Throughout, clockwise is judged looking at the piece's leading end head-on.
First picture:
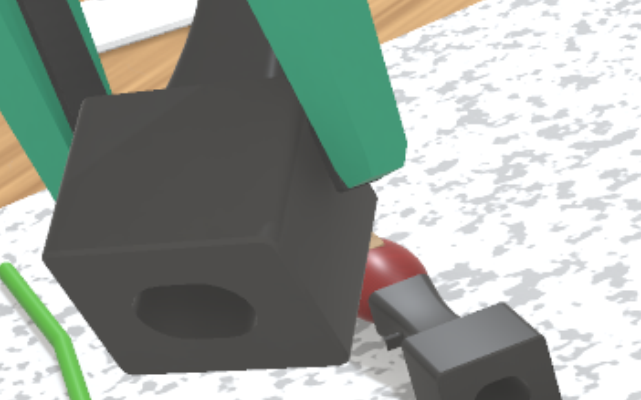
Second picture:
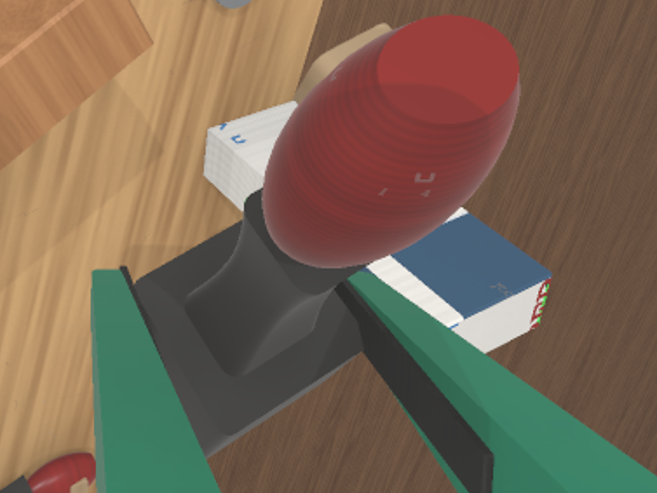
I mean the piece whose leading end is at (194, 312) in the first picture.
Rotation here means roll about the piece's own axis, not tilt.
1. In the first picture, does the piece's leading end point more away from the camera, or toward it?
Toward

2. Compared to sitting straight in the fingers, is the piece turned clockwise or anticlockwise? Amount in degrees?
28° clockwise

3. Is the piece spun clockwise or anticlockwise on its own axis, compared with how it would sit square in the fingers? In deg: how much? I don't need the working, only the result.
28° clockwise
